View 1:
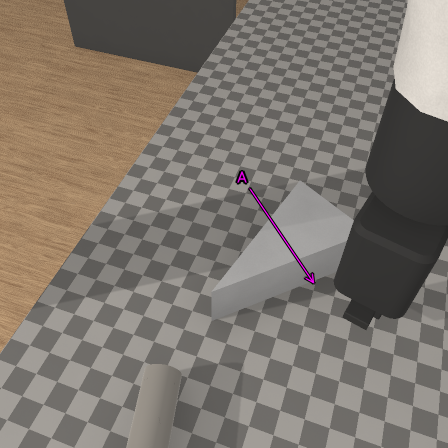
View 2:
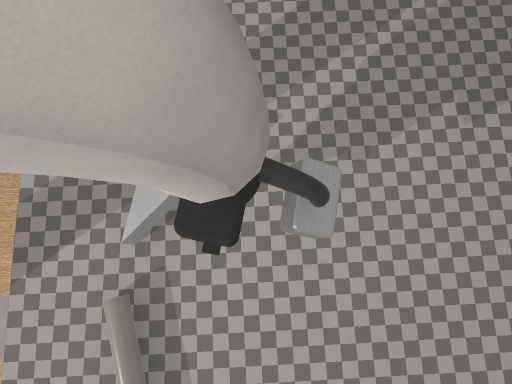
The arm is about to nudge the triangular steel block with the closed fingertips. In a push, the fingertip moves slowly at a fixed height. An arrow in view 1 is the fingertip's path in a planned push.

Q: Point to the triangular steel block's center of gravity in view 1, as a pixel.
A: (293, 247)
